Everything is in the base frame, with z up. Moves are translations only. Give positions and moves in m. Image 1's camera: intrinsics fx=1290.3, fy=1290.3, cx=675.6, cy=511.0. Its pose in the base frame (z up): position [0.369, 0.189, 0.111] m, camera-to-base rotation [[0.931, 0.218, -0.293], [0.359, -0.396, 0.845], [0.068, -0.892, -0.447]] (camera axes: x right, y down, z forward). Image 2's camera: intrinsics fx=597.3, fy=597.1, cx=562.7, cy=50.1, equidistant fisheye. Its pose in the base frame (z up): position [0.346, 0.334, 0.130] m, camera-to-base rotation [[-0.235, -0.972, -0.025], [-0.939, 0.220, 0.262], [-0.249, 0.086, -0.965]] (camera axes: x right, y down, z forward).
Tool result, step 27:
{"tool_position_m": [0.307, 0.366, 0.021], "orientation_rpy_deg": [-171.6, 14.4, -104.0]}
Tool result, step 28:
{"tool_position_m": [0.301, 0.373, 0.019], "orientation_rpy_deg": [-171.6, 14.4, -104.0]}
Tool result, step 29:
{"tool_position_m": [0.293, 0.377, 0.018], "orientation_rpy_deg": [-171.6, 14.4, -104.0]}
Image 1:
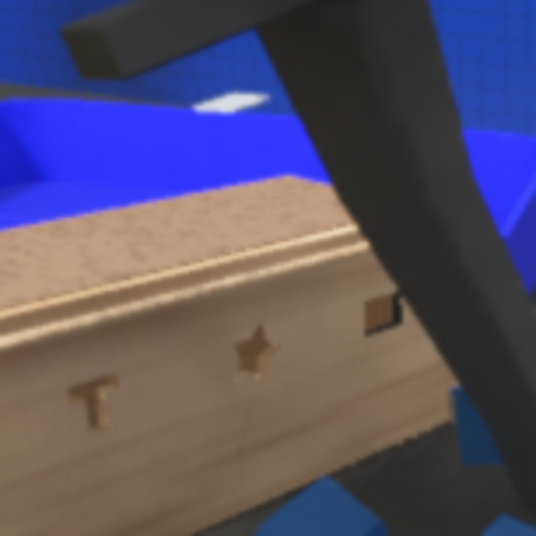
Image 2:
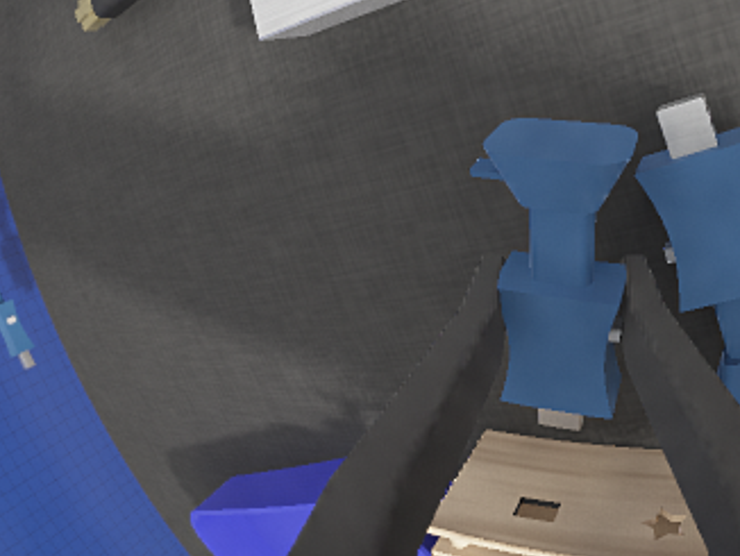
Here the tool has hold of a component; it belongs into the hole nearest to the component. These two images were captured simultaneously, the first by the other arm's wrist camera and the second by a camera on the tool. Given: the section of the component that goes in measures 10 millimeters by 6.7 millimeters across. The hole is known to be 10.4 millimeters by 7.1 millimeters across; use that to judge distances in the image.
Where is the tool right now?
[0.293, 0.377, 0.018]

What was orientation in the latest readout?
[-171.6, 14.4, -104.0]

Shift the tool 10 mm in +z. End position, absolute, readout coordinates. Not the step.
[0.293, 0.377, 0.028]

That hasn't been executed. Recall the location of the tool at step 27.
[0.307, 0.366, 0.021]
